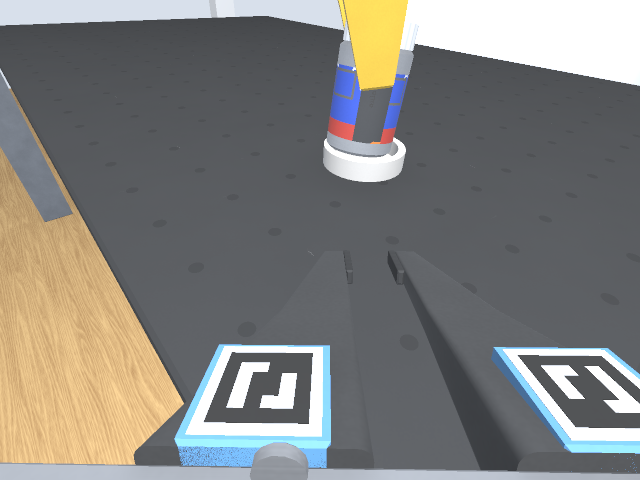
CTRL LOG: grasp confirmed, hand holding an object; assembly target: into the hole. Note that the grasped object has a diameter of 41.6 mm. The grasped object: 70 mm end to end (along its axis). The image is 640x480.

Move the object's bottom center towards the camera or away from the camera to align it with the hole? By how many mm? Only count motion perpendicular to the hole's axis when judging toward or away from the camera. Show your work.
Bottom at (357, 147), hole at (364, 145)
Gap along the axis ≈ 3.8 mm
Pushed straight in, it lands at (357, 153)
Its miss has a component of 8.9 px towards the camera
Scale that way ≈ 0.61 px/mm
Offset = 8.9 / 0.61 = 14.6 mm
Answer: Away, 14.6 mm
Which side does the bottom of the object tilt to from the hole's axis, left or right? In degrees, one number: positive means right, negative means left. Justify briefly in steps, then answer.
Bottom at (357, 147)
30 mm back along its center line: (367, 98)
If it were straight, that would be at (363, 99)
The difference has a component of 3.8 px right
At about 1.68 px/mm, that's 3.8 / 1.68 = 2.3 mm
Its back end leans asin(2.3 / 30) = 4° that way, so its bottom points left
Answer: -4
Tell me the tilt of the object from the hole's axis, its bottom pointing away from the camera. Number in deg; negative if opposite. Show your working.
If it were straight, the object would be seen about 67° from end-on
It's seen about 76° from end-on
Its back end leans 76 - 67 = 9° away from the camera, so its bottom points towards the camera
Answer: -9
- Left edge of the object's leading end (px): (329, 142)
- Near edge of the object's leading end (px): (356, 155)
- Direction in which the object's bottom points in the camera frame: [-0.13, 0.85, 0.51]
